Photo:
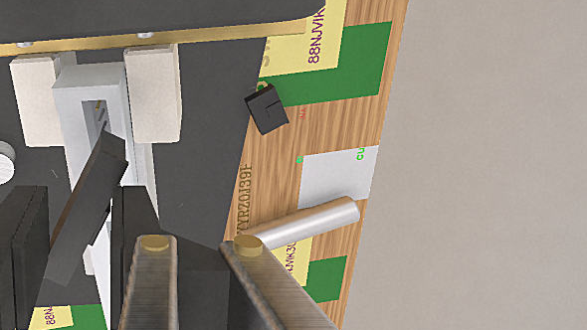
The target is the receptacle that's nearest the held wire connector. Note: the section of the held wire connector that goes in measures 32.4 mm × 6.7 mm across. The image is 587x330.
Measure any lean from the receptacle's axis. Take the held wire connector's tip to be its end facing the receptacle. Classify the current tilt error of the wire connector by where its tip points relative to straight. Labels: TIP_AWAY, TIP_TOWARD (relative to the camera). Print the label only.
TIP_AWAY
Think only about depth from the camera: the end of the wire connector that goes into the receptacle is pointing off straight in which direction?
Away from the camera
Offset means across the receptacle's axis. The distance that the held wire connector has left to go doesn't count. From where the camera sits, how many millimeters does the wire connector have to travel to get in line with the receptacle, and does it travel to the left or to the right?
1 mm, to the right
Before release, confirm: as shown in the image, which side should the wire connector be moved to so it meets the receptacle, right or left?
Right
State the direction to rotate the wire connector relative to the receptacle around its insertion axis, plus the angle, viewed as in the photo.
counterclockwise, 32.2°
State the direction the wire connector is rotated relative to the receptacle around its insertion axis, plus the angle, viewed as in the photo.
clockwise, 32.2°
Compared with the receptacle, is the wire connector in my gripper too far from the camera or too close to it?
It's too far from the camera.
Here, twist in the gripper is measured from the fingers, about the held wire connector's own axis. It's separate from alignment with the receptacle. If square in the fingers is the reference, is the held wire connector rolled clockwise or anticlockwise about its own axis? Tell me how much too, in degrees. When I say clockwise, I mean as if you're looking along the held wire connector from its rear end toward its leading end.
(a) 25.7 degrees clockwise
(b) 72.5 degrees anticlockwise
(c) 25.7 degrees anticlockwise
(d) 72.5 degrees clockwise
a
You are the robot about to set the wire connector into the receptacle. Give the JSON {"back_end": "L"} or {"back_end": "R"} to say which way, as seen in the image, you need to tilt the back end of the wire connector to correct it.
{"back_end": "L"}
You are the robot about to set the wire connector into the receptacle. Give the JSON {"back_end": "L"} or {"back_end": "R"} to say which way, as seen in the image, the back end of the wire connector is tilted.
{"back_end": "R"}
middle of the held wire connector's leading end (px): (88, 185)
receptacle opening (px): (102, 149)
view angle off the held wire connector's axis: 22.1 degrees
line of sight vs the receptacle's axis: 36.7 degrees
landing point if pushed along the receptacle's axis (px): (95, 162)
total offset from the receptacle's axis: 5 mm
